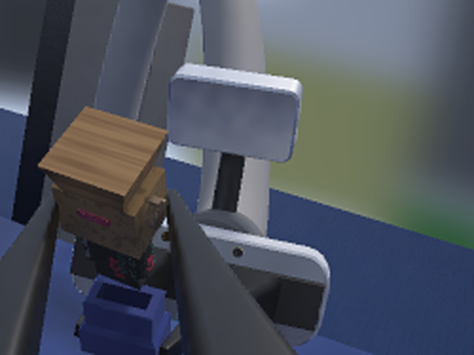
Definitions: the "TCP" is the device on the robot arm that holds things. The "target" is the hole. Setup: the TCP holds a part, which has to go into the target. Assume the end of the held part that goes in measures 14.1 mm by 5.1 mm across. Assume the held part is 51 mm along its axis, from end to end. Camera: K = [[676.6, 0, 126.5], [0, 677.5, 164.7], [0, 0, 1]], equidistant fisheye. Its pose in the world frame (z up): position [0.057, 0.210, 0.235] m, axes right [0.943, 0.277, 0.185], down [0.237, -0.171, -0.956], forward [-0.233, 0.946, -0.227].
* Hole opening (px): (124, 296)
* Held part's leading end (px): (122, 275)
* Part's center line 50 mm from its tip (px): (104, 152)
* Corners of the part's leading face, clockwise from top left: (106, 261), (147, 277), (139, 290), (98, 274)
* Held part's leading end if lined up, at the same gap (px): (124, 290)
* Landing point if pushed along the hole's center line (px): (122, 281)
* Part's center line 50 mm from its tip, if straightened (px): (117, 131)
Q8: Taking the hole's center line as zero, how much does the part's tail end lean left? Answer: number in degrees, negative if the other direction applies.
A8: 3.5
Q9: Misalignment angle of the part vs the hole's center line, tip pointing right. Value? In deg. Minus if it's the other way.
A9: 3.5
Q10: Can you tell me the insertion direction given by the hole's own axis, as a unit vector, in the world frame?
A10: [0.07, 0.45, -0.89]
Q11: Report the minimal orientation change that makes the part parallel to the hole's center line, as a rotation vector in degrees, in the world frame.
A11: [-9, 1, 0]
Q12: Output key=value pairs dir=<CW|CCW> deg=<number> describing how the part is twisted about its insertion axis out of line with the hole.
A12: dir=CW deg=8.6
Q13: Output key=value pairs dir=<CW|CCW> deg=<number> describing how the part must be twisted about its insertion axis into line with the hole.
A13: dir=CCW deg=8.6
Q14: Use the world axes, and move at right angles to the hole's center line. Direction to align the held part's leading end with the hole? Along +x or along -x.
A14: +x
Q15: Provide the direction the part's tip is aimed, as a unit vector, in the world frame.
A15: [0.07, 0.58, -0.81]
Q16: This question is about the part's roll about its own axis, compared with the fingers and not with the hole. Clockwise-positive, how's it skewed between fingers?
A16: +28.7°
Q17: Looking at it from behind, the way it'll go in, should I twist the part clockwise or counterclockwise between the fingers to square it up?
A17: counterclockwise
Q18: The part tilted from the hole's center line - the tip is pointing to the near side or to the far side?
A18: Far side
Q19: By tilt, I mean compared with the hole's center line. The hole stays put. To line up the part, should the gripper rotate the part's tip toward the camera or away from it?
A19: Rotate the tip 8.3° toward the camera.
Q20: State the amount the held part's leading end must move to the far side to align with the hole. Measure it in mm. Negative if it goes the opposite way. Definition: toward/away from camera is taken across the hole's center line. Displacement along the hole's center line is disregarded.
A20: -5.6
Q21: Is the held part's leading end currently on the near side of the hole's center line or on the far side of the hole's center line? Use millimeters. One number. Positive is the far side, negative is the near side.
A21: 5.6
